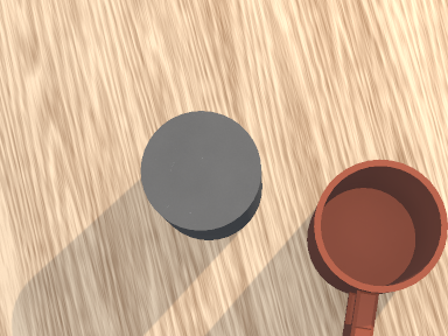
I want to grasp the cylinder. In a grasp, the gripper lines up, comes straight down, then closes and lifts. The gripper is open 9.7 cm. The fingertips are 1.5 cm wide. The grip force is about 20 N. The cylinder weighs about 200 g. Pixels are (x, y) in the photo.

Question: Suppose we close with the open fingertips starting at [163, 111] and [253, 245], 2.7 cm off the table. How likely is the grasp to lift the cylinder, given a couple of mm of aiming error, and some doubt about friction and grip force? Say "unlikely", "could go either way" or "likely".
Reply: likely
